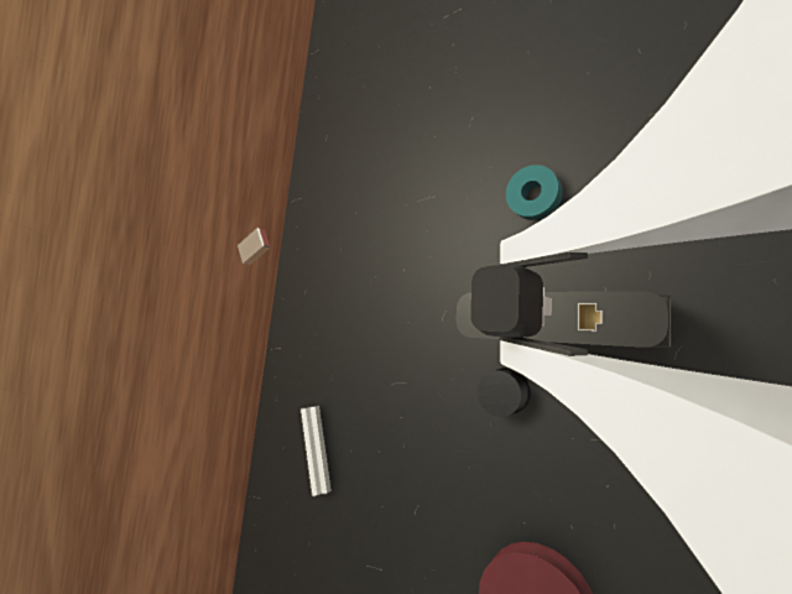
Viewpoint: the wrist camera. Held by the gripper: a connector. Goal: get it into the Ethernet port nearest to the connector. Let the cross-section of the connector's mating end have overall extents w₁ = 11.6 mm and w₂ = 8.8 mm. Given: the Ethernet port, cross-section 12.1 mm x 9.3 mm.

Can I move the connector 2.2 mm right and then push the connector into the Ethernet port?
Yes. It's already straight, so go ahead.
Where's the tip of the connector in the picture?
(533, 306)
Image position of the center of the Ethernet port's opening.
(587, 316)
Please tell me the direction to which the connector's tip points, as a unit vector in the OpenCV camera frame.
[0.55, 0.08, 0.83]
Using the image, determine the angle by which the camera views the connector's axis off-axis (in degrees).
15.6°
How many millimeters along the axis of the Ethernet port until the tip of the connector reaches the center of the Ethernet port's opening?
Unclear from nearly end-on: probably 67 to 90 mm. A side view would settle it.
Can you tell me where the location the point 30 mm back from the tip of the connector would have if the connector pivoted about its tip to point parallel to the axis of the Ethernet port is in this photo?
(499, 300)
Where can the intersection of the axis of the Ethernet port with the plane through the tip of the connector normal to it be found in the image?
(540, 307)
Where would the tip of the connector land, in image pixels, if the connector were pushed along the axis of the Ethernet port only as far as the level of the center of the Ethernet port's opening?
(582, 316)
